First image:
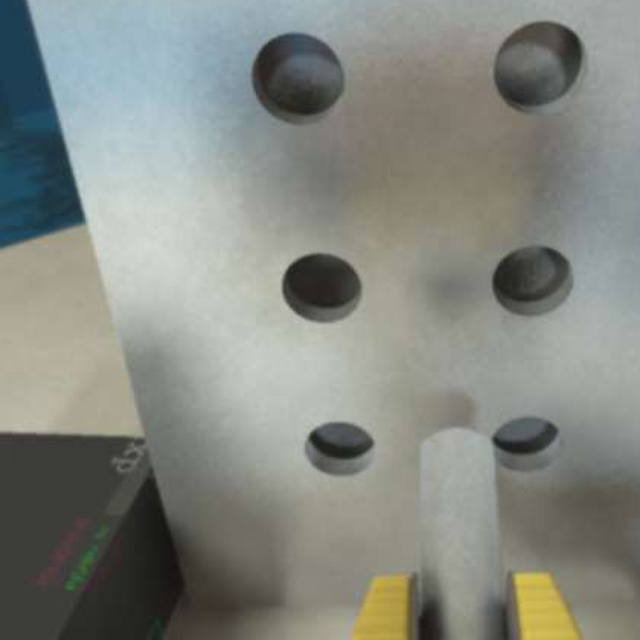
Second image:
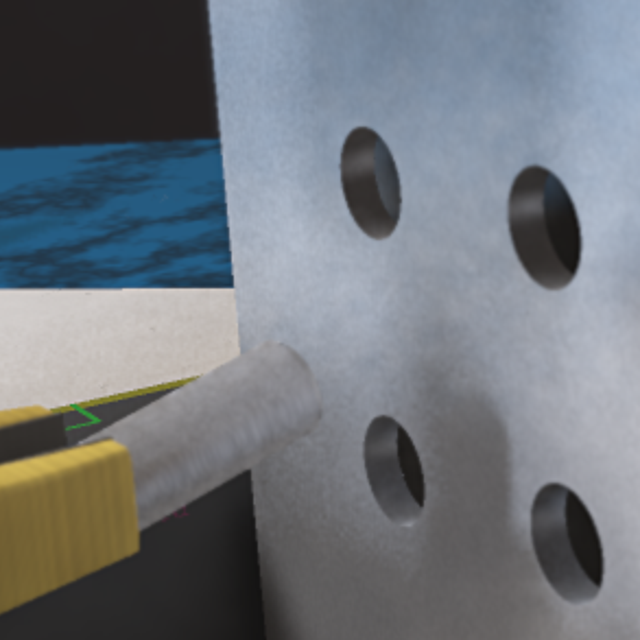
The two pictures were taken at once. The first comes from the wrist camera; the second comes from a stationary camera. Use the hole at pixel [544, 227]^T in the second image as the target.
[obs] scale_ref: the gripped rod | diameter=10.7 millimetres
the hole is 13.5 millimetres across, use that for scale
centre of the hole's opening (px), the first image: (532,282)
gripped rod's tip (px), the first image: (456,443)
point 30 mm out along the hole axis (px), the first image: (562,394)
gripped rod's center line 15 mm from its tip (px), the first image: (460,537)
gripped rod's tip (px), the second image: (300,380)
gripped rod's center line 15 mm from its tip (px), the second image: (178,448)
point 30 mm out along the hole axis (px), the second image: (296,286)
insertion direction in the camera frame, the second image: [0.79, -0.14, 0.60]
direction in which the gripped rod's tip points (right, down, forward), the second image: [0.75, -0.39, 0.53]
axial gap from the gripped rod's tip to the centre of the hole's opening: 23.0 mm
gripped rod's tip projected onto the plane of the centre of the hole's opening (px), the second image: (480,332)
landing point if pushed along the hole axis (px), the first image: (451,354)
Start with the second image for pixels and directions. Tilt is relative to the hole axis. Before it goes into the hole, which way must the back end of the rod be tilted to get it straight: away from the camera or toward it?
The back end must be tilted 5° toward the camera.
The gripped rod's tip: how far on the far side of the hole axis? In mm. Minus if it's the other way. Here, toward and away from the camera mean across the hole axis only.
+17.3
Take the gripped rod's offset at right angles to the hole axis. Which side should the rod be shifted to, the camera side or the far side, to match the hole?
The camera side, 17.3 mm.
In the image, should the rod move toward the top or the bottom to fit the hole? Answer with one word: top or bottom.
top
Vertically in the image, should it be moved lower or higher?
Higher
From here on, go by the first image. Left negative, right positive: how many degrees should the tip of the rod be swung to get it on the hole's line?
-3°
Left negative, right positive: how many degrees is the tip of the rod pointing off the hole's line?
3°
